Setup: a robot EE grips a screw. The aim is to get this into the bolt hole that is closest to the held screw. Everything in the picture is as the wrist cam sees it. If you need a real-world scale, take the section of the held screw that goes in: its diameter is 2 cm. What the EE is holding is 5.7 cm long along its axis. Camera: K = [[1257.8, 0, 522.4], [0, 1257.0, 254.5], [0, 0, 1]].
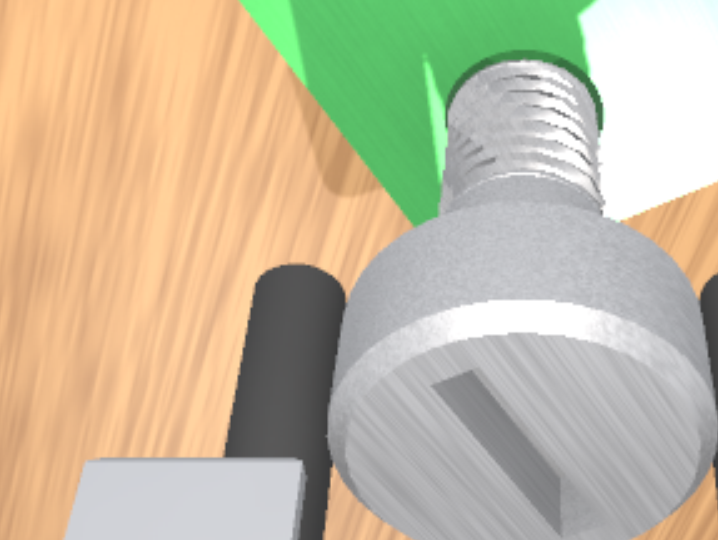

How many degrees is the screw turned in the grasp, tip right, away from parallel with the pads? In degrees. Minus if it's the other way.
0
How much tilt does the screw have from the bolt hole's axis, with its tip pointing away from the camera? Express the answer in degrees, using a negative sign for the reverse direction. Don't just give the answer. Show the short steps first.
If it were straight, the screw would be seen about 35° from end-on
It's seen about 35° from end-on
Its rear end leans 35 - 35 = 0°
So: 0
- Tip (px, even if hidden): (522, 120)
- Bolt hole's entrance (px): (524, 118)
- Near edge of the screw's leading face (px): (522, 60)
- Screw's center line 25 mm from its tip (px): (522, 244)
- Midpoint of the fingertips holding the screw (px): (522, 299)
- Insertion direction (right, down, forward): [0.00, -0.65, 0.76]
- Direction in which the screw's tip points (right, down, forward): [0.00, -0.65, 0.76]
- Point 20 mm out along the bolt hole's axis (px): (524, 215)
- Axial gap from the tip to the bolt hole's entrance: 0.1 mm
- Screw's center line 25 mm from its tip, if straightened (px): (522, 244)
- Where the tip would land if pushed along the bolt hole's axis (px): (522, 119)
